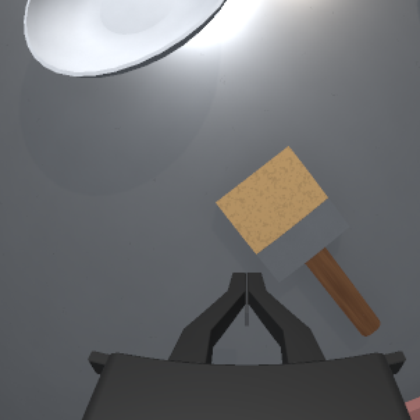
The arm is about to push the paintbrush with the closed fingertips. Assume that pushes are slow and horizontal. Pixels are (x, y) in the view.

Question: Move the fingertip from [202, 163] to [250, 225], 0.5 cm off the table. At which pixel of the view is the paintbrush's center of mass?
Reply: [304, 242]

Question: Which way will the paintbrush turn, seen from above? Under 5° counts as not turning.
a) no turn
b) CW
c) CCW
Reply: c
